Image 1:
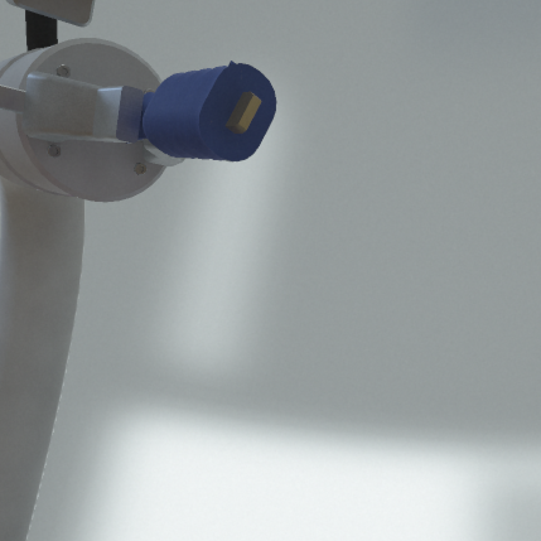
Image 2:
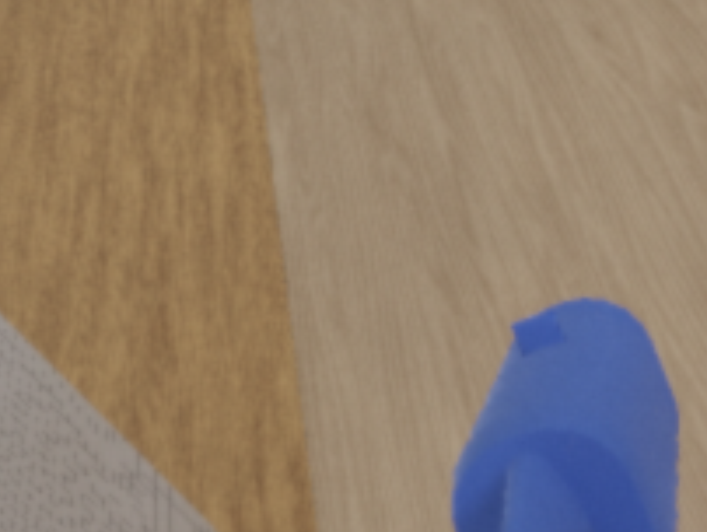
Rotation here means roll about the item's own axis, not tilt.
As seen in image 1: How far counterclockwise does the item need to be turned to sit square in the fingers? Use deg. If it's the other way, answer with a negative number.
20.6
